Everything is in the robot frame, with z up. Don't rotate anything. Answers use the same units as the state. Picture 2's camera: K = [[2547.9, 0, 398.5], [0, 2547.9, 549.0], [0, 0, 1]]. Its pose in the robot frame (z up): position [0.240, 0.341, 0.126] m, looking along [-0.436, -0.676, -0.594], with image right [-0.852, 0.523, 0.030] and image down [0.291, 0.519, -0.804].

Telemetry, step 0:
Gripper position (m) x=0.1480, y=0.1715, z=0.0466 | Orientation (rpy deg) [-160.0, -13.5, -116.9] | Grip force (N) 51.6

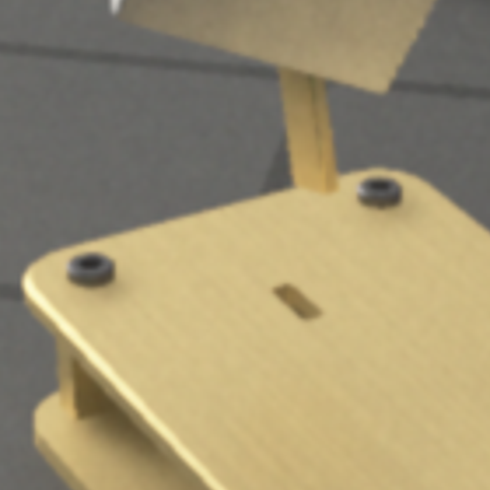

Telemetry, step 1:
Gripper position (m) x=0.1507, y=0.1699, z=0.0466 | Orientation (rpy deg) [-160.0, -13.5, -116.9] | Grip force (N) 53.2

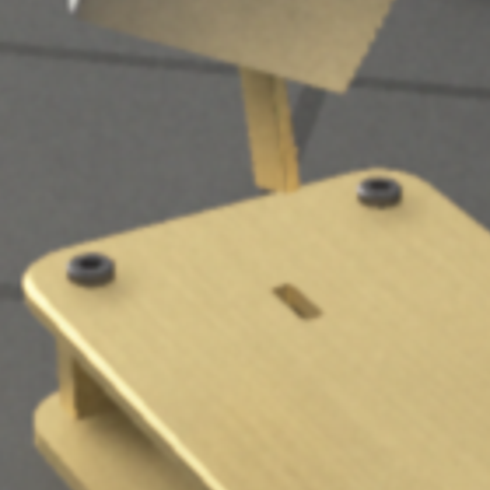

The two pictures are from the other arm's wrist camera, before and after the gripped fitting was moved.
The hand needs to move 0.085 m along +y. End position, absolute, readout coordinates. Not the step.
x=0.1507, y=0.2549, z=0.0466
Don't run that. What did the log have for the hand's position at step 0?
x=0.1480, y=0.1715, z=0.0466
